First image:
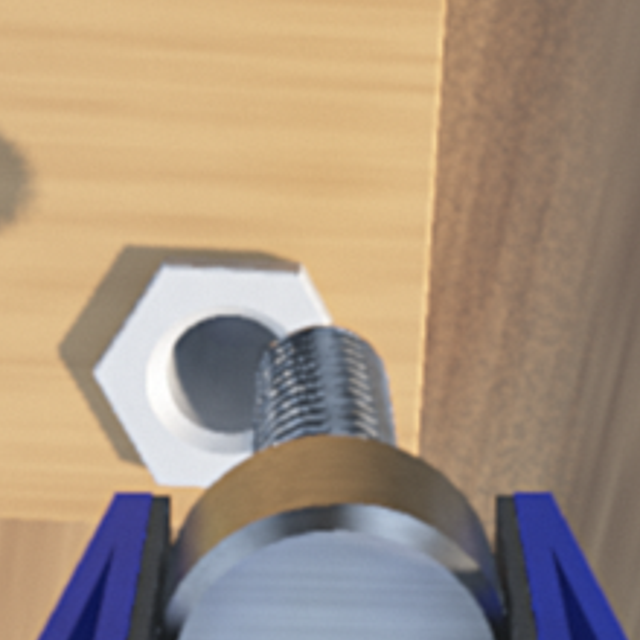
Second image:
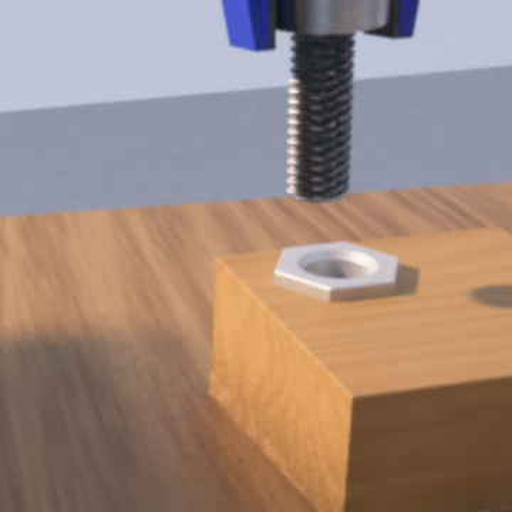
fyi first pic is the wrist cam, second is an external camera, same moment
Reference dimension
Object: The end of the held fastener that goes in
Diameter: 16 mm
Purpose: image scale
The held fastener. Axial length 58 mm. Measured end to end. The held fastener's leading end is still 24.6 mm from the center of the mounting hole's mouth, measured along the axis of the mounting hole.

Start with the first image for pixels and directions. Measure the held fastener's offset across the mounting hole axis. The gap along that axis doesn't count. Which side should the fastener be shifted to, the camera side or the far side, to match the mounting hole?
The far side, 12.1 mm.
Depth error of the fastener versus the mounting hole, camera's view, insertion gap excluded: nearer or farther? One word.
nearer
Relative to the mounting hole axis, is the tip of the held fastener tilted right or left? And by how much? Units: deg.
Left, 2°
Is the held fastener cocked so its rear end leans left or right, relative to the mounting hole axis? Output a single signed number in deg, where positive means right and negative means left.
+2
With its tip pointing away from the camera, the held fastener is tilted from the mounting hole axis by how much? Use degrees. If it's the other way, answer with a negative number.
0
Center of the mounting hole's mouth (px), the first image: (227, 380)
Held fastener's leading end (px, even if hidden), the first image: (321, 383)
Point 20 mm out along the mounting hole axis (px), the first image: (217, 451)
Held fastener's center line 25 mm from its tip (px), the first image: (326, 487)
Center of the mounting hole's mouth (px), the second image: (337, 263)
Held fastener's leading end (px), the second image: (317, 194)
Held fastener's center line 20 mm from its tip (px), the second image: (320, 117)
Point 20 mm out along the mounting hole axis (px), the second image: (342, 193)
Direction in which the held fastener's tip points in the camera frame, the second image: [0.05, 0.90, 0.44]
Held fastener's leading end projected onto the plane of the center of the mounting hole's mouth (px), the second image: (312, 284)
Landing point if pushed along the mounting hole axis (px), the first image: (323, 303)
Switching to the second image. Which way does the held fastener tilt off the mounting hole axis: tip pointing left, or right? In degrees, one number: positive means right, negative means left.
+1
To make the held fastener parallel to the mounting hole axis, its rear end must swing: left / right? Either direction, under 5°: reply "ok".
ok
